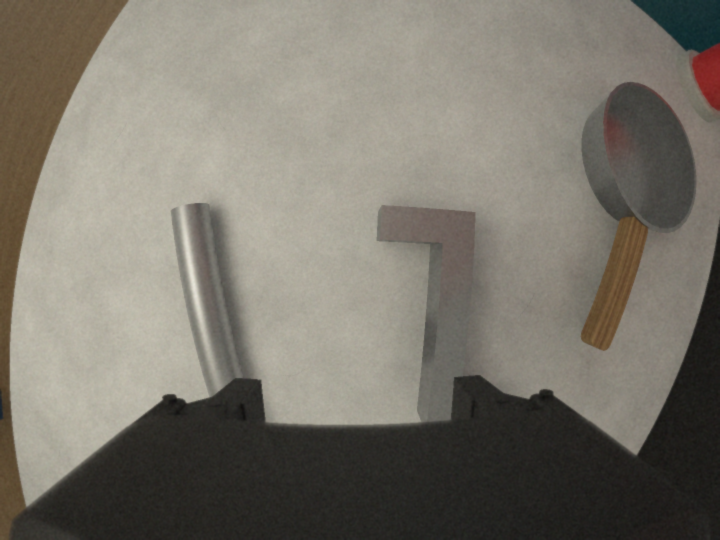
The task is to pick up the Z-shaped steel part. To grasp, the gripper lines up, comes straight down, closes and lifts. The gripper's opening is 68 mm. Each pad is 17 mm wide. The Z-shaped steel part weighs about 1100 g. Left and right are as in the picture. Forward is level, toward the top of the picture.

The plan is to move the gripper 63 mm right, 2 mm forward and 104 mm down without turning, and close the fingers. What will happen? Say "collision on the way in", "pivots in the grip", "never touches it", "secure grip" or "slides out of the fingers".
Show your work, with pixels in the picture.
Open fingertips: (402, 331) and (499, 326)
Their height above the table: 12 mm
Way in: clear.
The fingers overlap it by 22 mm from their tips.
Width at the pads: 19 mm
Once gripped, the pads press on it head-on.
Weight: about 1100 g
Center of mass: (445, 323), 5 mm horizontally from the middle of where it's gripped
The pads can hold that.
Answer: secure grip

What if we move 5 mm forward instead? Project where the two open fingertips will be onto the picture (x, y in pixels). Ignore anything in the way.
(262, 388) and (453, 386)

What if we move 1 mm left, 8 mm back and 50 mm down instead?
(288, 373) and (423, 371)
